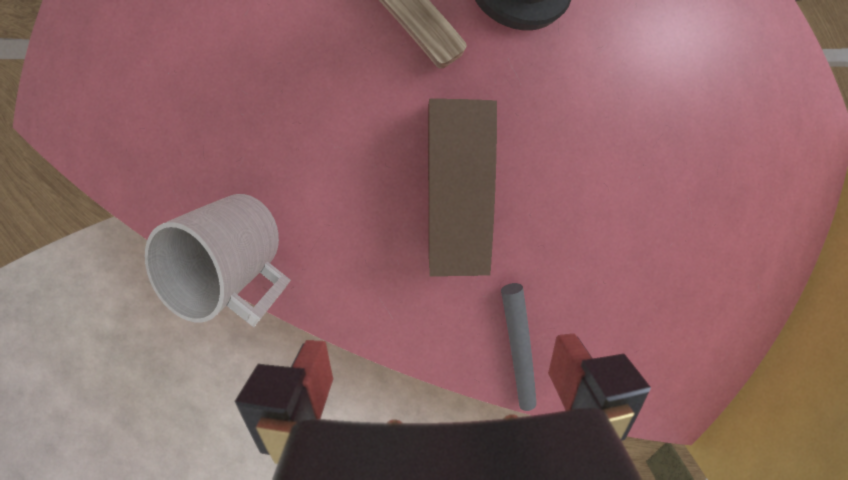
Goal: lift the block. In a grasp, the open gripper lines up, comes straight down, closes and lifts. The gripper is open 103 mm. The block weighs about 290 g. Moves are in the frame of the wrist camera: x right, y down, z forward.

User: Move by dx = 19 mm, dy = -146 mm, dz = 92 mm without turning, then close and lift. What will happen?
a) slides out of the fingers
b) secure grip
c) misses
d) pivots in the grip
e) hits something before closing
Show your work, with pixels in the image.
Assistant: Open fingertips: (391, 117) and (528, 119)
Their height above the table: 34 mm
Way in: clear.
The fingers overlap it by 18 mm from their tips.
Width at the pads: 46 mm
Once gripped, the pads press on it head-on.
Weight: about 290 g
Center of mass: (458, 185), 53 mm horizontally from the middle of where it's gripped
The pads can hold that.
Answer: b
